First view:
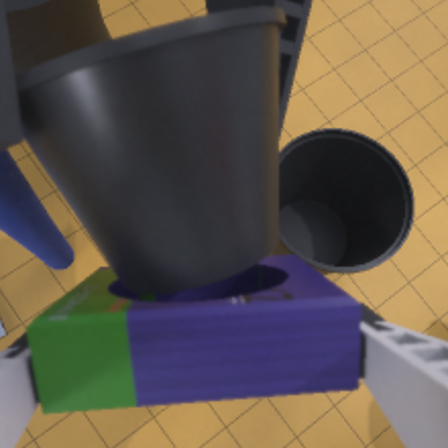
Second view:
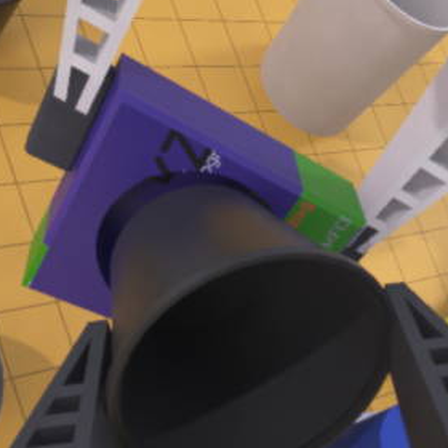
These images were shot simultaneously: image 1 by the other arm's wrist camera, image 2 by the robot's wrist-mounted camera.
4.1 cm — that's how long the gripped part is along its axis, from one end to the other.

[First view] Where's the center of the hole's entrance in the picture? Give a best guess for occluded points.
(199, 278)

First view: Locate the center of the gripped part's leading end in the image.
(199, 256)

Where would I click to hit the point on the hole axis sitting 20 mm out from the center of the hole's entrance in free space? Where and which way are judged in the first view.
(192, 193)

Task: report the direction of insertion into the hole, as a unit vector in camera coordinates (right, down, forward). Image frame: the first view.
[0.06, 0.96, 0.27]

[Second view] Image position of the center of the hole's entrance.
(191, 255)

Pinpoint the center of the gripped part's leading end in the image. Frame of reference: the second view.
(195, 263)

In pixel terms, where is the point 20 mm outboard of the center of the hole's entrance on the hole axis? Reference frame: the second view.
(194, 312)

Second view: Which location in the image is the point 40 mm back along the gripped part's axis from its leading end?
(258, 381)

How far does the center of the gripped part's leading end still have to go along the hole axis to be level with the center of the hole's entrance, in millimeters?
5.8 mm

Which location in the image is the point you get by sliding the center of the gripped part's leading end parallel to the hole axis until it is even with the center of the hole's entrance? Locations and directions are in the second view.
(194, 247)

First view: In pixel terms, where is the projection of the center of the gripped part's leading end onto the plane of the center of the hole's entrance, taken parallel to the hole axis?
(201, 280)

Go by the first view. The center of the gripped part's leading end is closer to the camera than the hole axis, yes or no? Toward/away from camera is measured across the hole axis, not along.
yes

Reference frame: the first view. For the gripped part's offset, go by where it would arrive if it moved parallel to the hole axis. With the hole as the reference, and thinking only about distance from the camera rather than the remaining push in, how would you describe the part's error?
Closer to the camera than the target

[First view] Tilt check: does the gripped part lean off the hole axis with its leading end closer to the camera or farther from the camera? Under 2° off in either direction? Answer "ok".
farther

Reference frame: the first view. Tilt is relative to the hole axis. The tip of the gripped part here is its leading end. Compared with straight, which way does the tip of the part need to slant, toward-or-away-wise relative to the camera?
Toward the camera

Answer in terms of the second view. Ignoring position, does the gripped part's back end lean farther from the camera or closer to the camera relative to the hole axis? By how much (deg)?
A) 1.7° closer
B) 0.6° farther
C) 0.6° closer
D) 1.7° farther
A
